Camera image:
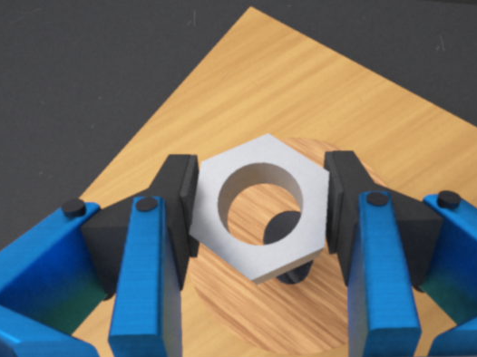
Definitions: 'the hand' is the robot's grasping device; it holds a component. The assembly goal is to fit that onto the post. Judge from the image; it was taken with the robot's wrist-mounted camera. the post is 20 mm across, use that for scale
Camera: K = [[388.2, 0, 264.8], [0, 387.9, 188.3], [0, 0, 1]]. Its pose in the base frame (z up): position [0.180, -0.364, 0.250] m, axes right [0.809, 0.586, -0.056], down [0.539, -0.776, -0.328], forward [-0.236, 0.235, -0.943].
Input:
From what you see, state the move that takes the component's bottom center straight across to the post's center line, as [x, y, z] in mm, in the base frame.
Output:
[6.5, 4.4, 0.0]
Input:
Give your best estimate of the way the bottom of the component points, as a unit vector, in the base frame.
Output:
[-0.01, 0.02, -1.00]
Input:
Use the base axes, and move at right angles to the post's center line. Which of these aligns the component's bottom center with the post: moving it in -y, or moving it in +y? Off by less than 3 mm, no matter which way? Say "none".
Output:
+y
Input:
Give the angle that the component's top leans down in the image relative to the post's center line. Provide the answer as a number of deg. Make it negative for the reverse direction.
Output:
1.5
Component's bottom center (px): [264, 218]
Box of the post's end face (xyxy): [265, 211, 318, 263]
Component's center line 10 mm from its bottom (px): [261, 209]
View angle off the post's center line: 12.1 deg
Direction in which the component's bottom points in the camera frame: [0.06, 0.30, 0.95]
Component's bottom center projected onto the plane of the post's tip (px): [268, 236]
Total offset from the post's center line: 8 mm
